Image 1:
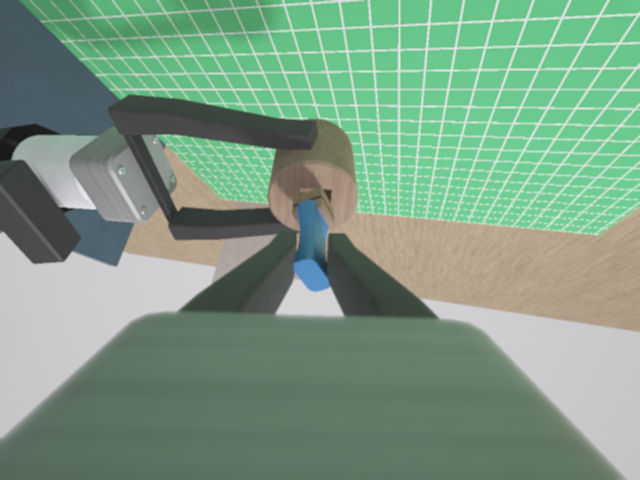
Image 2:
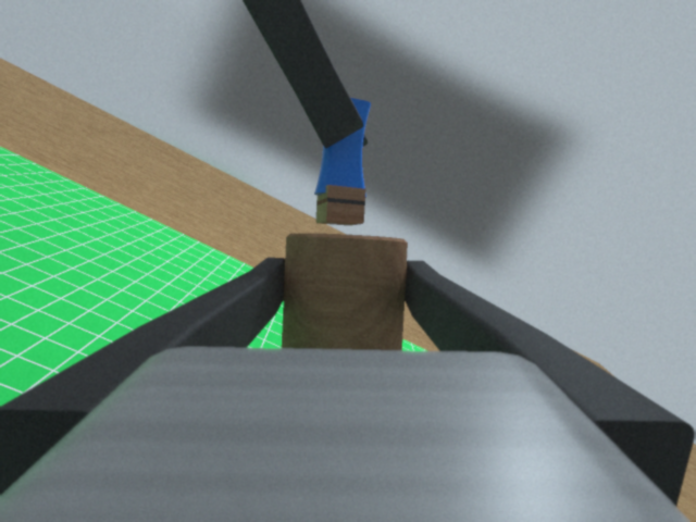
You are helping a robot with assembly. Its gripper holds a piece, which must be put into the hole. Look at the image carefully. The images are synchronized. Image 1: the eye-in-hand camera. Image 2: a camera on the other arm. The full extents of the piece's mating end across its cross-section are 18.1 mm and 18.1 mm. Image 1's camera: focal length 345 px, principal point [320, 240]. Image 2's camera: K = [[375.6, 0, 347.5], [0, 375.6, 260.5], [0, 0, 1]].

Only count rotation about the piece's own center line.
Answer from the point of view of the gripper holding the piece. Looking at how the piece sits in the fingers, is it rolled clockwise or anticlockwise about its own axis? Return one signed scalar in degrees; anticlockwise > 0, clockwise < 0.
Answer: +27.2
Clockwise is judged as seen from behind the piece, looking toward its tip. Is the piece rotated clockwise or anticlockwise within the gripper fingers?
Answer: anticlockwise
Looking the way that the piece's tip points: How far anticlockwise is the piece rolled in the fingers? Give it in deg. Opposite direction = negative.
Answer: +27.2
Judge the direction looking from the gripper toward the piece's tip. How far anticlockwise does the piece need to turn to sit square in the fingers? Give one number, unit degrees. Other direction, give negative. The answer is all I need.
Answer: -27.2
